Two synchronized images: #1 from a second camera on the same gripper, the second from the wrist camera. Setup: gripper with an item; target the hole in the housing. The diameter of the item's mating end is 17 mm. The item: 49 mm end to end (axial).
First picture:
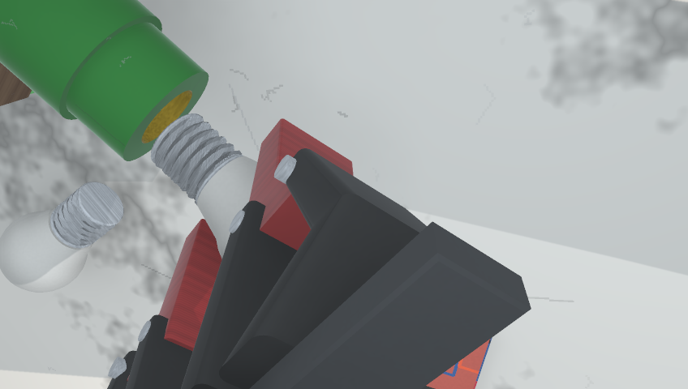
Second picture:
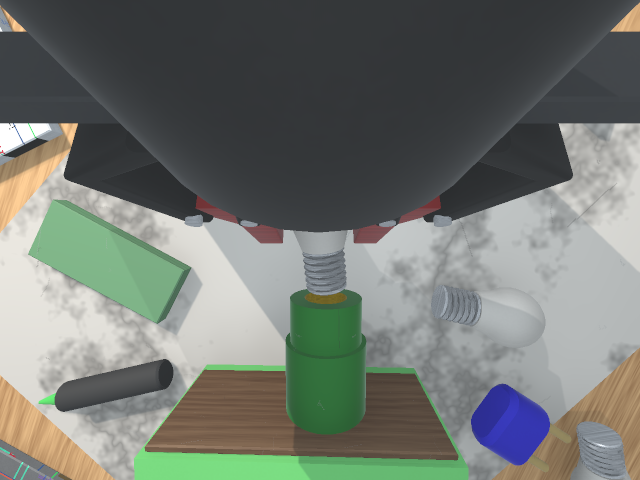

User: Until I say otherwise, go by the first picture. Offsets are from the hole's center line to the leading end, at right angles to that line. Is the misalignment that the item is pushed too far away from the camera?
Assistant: No

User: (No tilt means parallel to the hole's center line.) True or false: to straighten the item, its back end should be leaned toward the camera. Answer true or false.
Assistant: false

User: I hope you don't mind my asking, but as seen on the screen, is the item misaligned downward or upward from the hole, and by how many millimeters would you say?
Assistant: Downward, 2 mm

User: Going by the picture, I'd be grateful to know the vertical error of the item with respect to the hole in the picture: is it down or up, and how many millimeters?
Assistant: Down, 2 mm

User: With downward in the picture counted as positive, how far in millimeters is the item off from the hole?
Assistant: +2 mm
